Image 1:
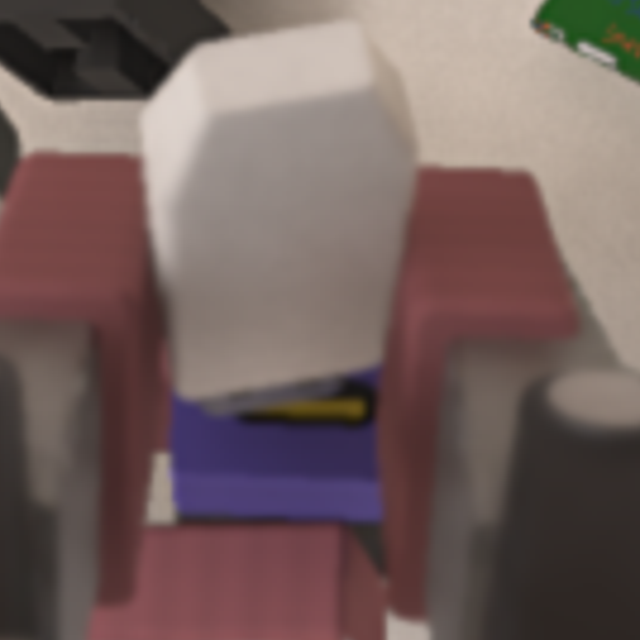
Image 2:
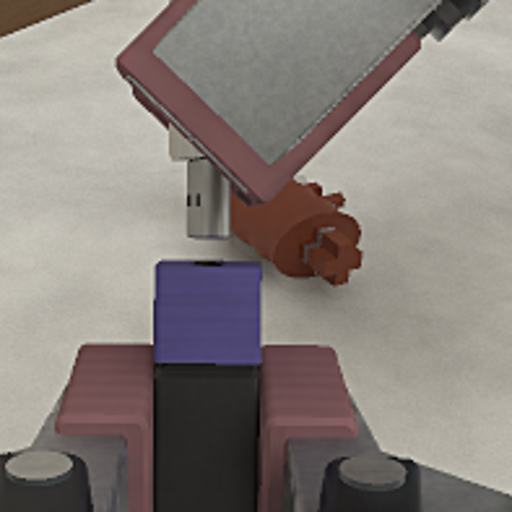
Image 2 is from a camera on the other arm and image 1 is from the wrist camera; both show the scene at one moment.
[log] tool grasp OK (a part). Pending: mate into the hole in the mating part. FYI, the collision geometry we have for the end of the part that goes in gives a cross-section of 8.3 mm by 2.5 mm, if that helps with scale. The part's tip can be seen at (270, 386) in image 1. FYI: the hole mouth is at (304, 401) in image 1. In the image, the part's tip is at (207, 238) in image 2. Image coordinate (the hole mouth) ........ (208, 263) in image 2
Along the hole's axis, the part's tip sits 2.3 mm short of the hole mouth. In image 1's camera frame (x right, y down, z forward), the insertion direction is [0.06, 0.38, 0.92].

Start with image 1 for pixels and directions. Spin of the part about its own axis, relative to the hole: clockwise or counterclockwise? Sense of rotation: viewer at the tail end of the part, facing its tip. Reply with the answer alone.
counterclockwise
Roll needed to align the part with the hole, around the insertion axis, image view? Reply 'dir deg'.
cw 13
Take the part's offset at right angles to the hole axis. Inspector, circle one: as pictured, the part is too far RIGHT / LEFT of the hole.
Left
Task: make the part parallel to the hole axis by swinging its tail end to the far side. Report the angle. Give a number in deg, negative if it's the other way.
0
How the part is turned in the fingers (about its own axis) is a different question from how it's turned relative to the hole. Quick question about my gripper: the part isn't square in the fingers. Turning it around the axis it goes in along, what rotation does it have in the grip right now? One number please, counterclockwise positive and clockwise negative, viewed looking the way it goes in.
13°
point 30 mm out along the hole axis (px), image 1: (323, 176)
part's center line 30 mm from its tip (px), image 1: (279, 150)
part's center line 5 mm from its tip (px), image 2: (207, 181)
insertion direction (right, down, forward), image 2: [0.00, 0.98, 0.18]
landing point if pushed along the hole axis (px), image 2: (207, 264)
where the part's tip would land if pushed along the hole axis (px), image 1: (269, 399)
